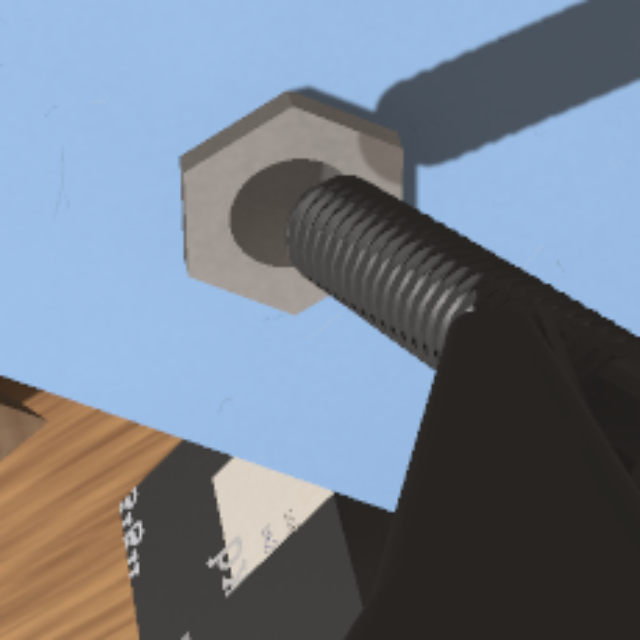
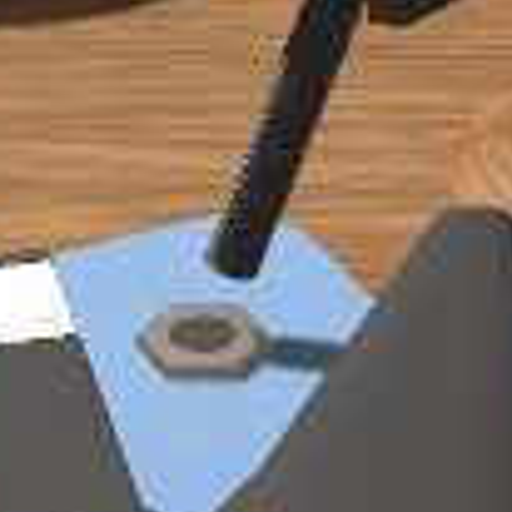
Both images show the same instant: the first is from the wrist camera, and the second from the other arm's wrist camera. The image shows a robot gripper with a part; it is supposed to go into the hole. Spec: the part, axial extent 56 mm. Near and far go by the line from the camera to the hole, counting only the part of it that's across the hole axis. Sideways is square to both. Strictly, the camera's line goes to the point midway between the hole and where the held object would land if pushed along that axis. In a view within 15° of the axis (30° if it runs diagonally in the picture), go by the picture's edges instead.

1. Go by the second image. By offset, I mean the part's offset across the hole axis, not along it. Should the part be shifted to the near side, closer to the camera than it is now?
Yes

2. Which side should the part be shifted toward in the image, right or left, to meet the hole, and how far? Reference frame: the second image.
Left, 3.7 mm

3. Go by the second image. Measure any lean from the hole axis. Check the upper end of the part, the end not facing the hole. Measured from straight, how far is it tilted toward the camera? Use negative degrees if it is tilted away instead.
-5°

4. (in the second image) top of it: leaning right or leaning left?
right

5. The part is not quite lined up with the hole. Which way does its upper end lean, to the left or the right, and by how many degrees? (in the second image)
To the right, 20°
